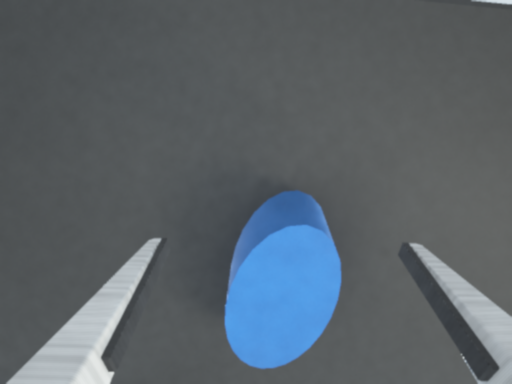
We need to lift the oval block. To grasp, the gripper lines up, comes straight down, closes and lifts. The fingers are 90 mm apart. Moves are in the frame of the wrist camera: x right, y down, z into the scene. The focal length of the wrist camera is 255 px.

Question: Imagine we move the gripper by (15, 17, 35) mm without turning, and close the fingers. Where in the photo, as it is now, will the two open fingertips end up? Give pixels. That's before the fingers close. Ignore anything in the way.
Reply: (219, 262) and (391, 265)

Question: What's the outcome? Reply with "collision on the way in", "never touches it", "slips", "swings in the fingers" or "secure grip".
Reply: secure grip
